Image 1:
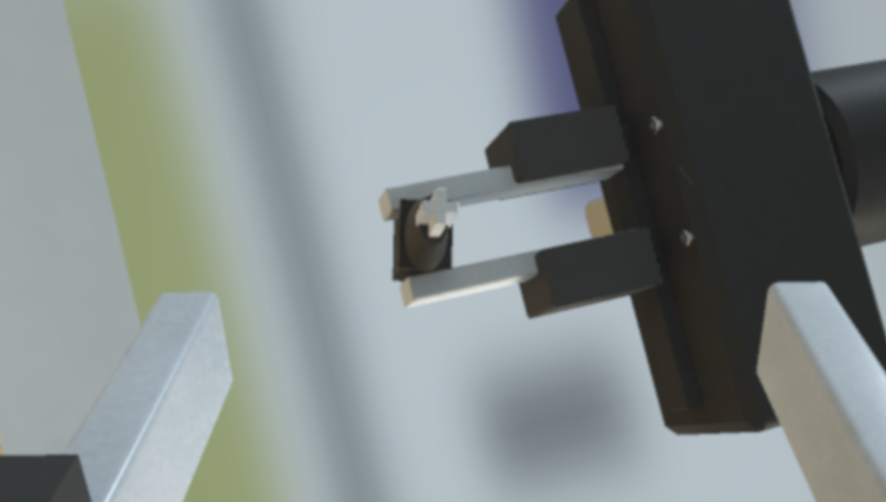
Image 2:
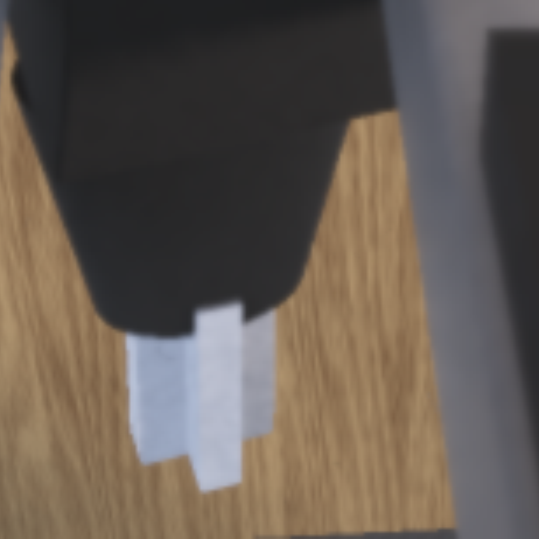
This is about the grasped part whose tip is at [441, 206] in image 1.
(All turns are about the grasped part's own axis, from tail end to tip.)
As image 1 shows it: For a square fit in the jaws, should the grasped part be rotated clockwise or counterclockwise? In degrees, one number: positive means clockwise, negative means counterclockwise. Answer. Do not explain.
-15
